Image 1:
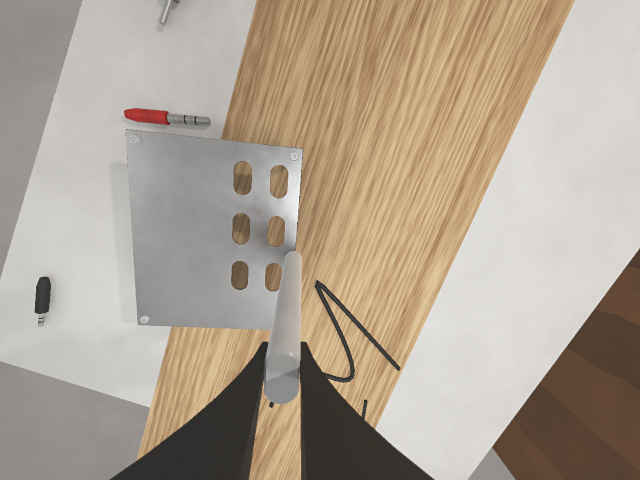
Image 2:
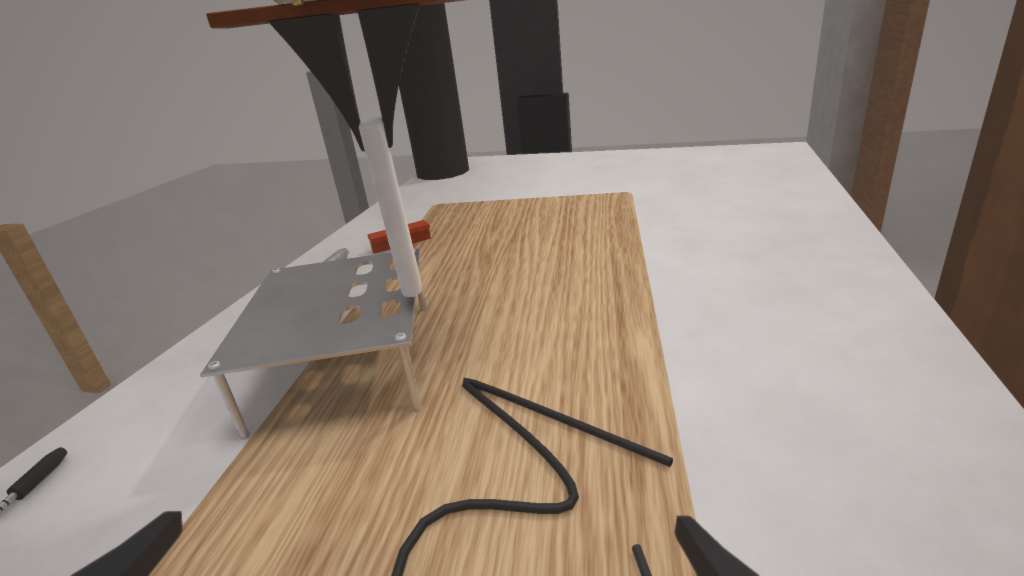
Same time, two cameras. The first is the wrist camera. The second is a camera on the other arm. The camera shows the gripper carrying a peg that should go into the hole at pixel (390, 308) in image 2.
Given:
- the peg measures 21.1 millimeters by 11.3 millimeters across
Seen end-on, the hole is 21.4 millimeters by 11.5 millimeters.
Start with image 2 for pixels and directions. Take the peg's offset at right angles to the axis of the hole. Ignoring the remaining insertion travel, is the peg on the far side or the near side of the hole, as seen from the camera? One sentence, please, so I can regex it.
It is on the far side.
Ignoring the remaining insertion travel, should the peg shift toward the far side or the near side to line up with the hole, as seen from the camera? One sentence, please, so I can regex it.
It should shift toward the near side.
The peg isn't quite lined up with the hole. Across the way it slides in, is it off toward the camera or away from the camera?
away
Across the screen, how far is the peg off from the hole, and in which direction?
14.7 mm to the right
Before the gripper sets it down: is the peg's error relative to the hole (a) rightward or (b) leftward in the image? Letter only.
a
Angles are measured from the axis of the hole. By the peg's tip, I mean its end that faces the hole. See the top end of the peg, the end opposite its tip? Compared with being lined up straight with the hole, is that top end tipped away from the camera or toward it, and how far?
Toward the camera, 3.3 degrees.
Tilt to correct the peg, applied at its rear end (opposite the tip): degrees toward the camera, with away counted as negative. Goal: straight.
-3.3°
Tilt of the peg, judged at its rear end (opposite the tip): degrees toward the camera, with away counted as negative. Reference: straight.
3.3°
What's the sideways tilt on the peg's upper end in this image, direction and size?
Left, 1.6°
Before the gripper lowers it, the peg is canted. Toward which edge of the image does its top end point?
Left
